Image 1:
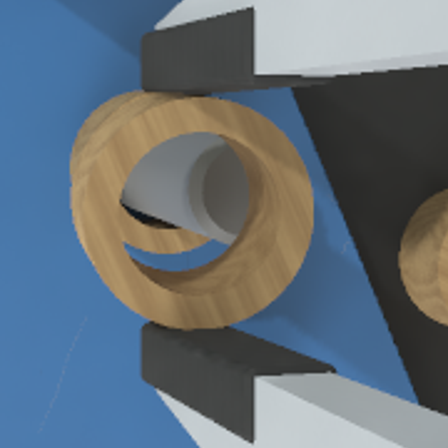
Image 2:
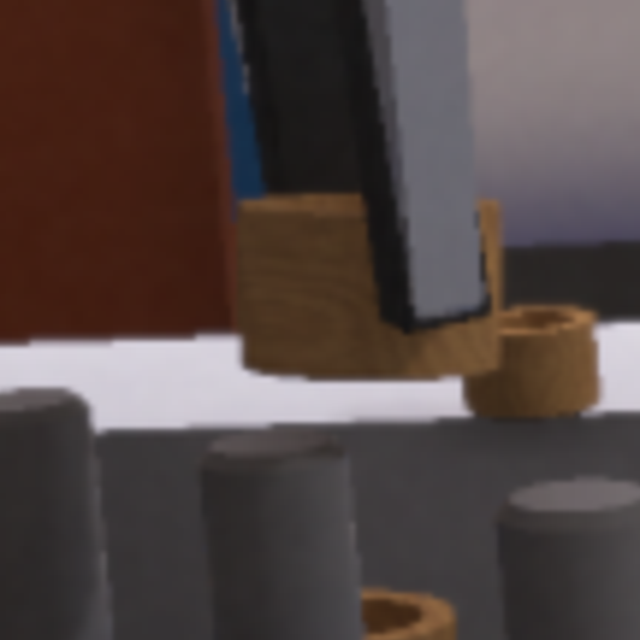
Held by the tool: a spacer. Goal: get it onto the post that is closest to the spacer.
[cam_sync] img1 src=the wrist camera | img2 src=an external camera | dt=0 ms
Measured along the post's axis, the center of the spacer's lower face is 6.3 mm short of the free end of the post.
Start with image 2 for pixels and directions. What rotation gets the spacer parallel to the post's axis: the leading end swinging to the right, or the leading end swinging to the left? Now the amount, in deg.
right, 4°
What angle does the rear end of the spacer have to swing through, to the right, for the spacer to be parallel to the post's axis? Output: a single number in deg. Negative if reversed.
-4
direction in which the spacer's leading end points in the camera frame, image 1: [-0.14, -0.07, 0.99]
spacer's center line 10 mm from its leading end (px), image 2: [368, 267]
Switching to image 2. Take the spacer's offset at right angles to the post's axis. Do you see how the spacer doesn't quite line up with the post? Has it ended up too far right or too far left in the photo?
It's ended up too far right.
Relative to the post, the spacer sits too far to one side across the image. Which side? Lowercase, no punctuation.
right
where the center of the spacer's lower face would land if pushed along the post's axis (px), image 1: [164, 193]
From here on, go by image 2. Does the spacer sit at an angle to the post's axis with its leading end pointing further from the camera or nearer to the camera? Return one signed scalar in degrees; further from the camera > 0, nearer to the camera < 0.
-4
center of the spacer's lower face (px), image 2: [369, 366]
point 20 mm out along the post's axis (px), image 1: [298, 202]
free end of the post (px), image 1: [246, 190]
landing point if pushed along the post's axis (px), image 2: [375, 427]
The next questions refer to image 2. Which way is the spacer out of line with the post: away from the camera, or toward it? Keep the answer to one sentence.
It is out of line away from the camera.
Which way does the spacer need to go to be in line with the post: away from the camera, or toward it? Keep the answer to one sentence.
It needs to go toward the camera.
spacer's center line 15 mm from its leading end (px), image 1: [197, 212]
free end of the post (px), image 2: [271, 441]
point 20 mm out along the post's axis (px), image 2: [253, 245]
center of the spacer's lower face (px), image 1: [176, 197]
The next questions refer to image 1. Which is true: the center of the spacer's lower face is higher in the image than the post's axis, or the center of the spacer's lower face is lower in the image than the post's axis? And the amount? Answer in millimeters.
lower, 3 mm
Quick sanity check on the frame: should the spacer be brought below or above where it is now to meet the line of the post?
Above
